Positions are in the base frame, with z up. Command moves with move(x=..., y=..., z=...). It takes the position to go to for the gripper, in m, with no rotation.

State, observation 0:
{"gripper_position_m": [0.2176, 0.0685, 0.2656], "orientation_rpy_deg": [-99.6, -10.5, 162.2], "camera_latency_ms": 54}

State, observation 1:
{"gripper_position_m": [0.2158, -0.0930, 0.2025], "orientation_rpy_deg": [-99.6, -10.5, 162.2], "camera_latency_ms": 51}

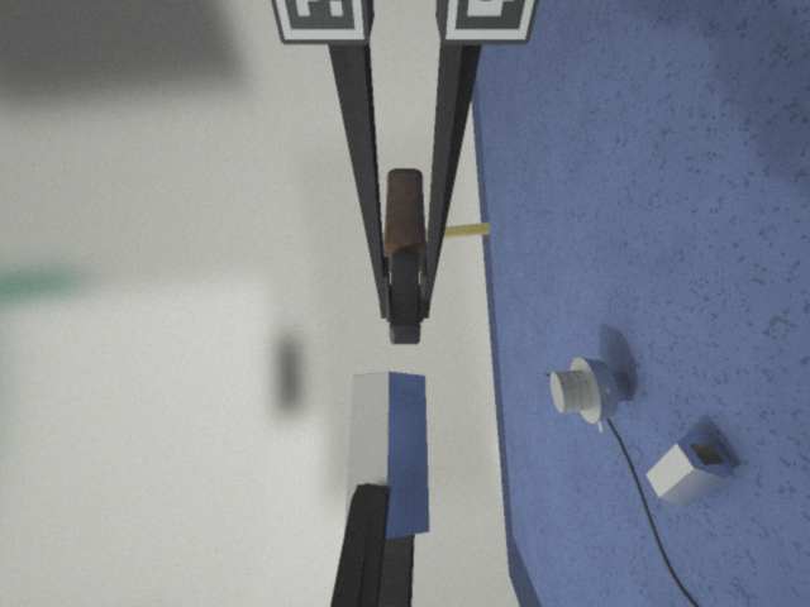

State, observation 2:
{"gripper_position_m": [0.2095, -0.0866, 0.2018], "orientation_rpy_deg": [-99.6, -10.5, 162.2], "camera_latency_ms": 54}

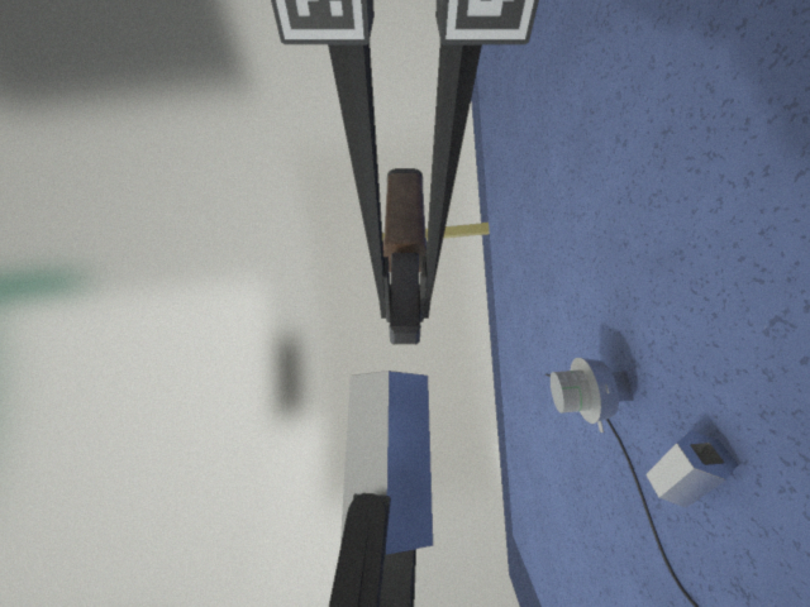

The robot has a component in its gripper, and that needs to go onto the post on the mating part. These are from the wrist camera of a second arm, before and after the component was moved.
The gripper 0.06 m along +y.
move(x=0.2095, y=-0.0266, z=0.2018)
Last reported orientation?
[-99.6, -10.5, 162.2]
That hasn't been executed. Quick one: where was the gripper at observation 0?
[0.2176, 0.0685, 0.2656]
